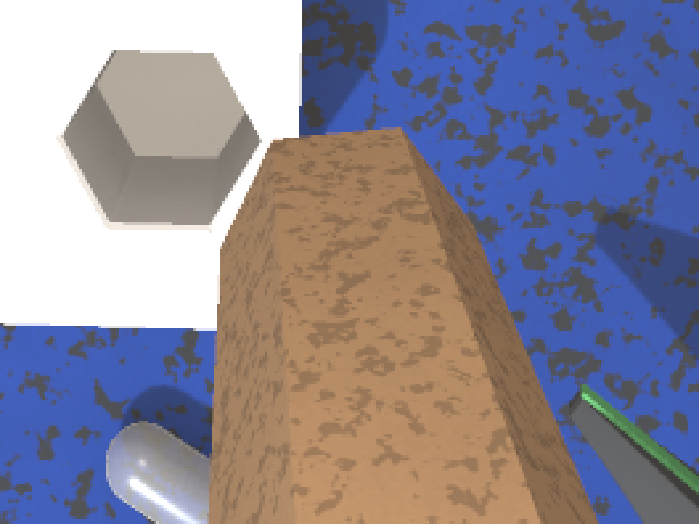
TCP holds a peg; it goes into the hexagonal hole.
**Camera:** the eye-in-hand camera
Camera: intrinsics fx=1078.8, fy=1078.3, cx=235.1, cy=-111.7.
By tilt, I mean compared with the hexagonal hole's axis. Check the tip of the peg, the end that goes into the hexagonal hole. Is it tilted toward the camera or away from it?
Toward the camera
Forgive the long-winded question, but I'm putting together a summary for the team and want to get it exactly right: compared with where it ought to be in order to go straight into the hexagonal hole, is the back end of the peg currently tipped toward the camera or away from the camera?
Away
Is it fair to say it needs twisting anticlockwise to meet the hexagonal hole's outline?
No
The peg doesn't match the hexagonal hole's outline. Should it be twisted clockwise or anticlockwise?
clockwise
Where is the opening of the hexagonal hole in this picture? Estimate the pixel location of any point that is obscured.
[161, 139]
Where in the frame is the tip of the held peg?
[346, 235]
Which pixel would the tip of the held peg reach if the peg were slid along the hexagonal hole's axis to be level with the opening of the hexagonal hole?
[325, 156]
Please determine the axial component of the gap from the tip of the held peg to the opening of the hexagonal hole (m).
0.043 m
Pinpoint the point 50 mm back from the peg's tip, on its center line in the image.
[390, 475]
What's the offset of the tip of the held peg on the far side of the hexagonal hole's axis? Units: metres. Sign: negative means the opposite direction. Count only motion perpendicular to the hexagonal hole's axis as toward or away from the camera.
0.003
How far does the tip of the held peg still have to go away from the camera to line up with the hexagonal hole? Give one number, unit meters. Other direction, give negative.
-0.003
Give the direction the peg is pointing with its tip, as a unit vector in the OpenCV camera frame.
[0.01, -0.18, 0.98]
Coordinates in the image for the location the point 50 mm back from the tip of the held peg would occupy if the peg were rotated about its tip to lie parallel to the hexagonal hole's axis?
[389, 403]
